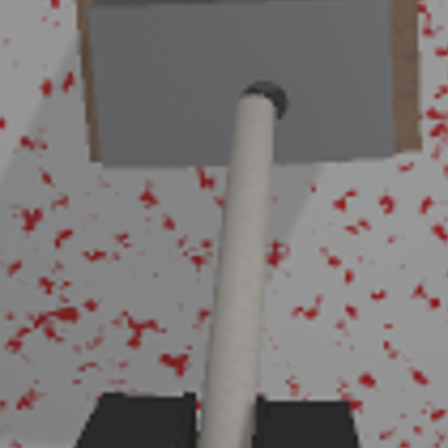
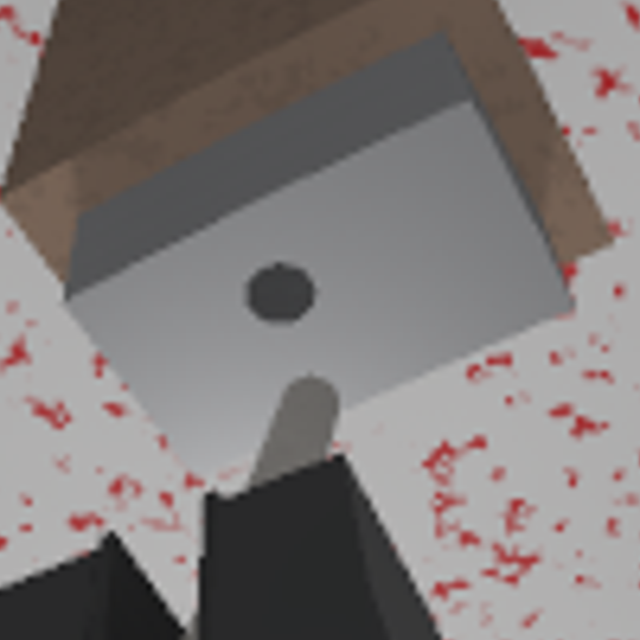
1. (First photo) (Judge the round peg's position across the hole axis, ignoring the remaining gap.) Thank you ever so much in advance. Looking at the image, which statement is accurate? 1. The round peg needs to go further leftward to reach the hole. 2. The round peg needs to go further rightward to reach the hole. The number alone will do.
2

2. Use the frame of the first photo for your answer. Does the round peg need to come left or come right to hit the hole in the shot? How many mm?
Right, 1 mm

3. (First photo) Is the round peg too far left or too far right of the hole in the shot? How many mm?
Left, 1 mm

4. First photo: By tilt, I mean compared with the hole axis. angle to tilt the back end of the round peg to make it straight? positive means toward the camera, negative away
+20°

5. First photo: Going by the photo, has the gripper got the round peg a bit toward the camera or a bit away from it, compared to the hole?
A bit toward the camera, 3 mm.
